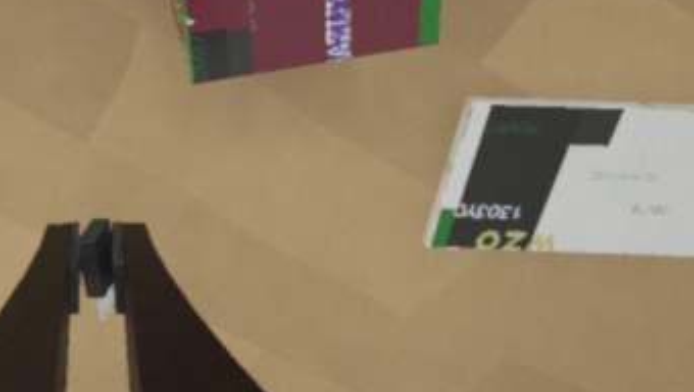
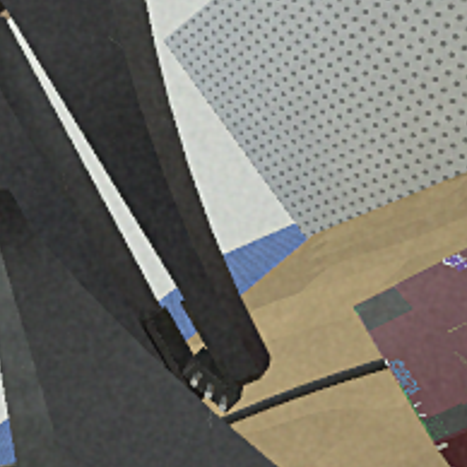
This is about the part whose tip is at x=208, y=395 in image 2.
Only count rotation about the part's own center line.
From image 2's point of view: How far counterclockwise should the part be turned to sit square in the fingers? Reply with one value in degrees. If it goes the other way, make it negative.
-20
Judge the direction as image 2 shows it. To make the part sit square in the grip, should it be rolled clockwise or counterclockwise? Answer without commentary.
Clockwise
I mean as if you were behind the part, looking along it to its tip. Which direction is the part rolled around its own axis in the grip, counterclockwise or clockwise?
Clockwise
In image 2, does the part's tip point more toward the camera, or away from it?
Toward
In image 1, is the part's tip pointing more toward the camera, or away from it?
Away
